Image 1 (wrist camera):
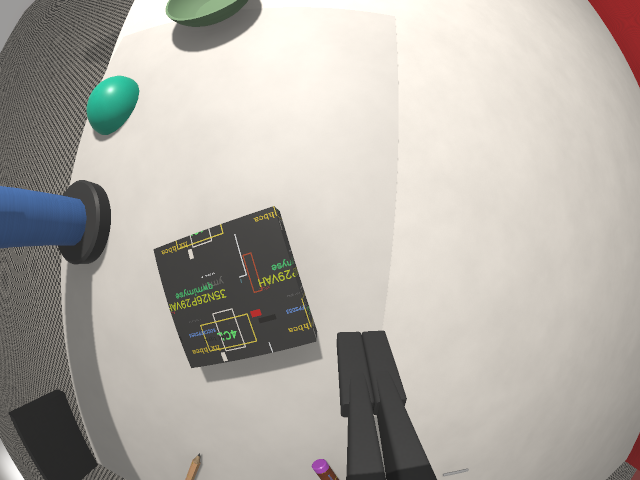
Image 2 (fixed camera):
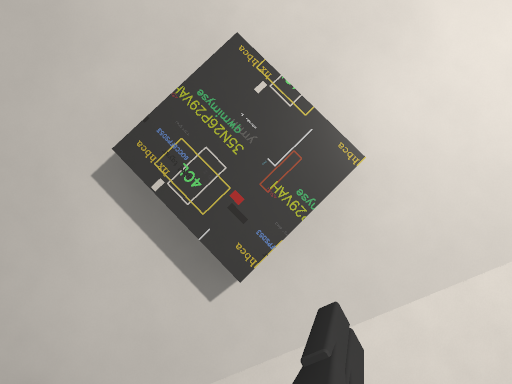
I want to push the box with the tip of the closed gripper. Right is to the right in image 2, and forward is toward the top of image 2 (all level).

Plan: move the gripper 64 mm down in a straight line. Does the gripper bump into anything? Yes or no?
No
